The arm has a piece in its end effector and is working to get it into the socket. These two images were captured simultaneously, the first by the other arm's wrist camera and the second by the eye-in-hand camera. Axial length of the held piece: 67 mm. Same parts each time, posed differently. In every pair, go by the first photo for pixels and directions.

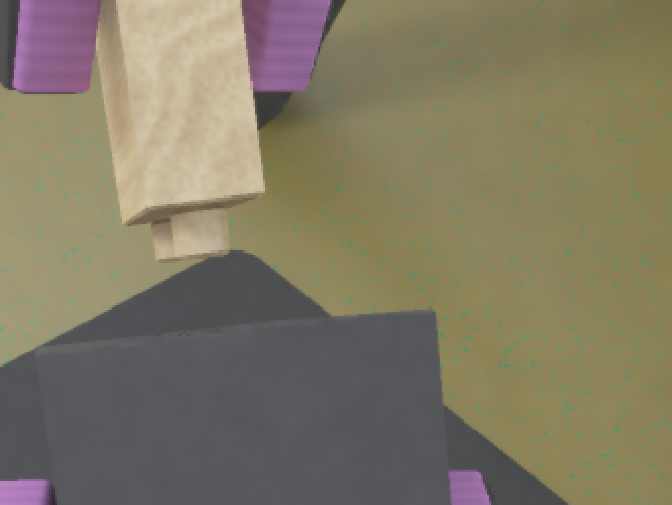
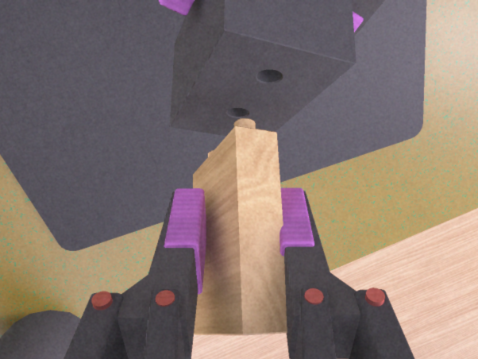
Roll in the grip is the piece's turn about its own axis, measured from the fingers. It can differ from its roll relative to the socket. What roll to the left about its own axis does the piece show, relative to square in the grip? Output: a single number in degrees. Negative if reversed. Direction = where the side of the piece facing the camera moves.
22.3
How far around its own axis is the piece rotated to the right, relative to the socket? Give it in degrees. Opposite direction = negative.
-1.4
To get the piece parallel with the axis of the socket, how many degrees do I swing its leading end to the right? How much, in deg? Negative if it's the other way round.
-1.3
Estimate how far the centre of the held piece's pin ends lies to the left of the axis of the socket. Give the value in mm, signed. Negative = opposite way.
-0.2
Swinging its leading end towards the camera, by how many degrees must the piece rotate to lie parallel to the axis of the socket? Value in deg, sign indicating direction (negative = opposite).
3.2
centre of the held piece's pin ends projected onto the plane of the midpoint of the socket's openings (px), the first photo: (199, 330)

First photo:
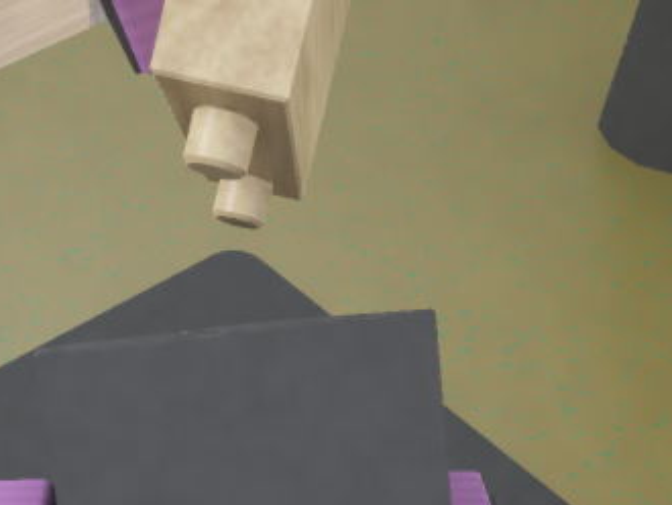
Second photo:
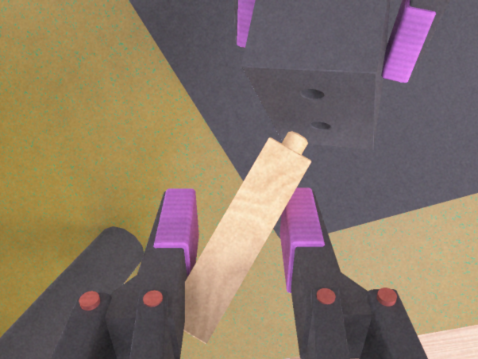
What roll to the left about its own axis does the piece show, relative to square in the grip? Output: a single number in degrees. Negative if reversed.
-3.5
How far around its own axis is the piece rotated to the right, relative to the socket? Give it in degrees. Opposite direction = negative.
-16.2
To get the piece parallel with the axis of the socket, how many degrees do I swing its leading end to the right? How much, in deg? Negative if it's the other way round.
19.9
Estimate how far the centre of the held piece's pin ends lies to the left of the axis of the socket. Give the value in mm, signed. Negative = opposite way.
-5.4
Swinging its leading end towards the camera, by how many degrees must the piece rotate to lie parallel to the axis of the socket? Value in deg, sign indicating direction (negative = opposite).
-5.0
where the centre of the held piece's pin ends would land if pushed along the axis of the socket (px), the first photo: (240, 327)

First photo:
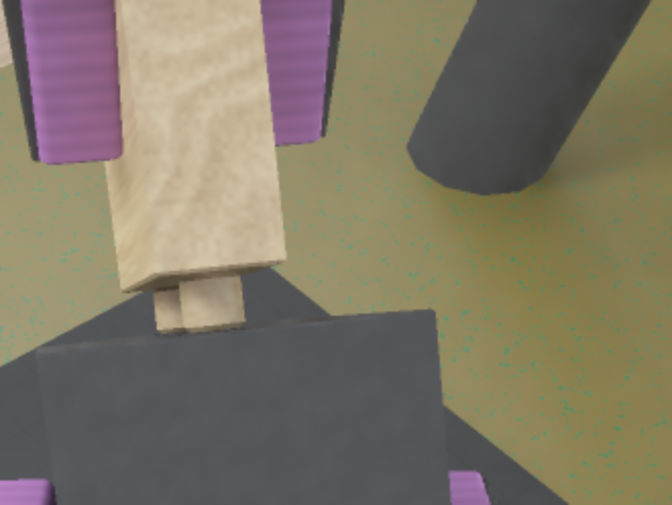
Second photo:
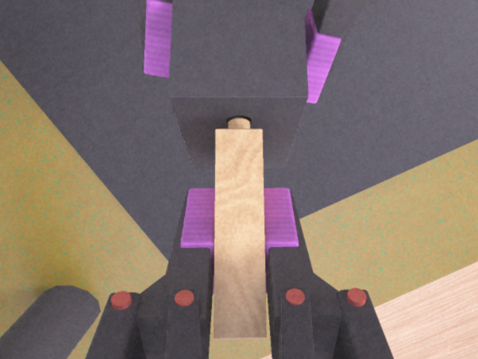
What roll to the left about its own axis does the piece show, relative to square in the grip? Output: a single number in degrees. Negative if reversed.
0.0
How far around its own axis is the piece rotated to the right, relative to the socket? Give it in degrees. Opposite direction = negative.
0.0
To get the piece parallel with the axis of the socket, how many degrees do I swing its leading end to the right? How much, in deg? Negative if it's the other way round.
0.0
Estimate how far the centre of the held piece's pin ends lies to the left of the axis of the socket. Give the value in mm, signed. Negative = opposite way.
0.0
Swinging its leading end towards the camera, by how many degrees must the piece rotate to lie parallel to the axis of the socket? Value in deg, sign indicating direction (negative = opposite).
0.0
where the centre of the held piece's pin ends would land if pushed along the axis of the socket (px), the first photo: (197, 332)
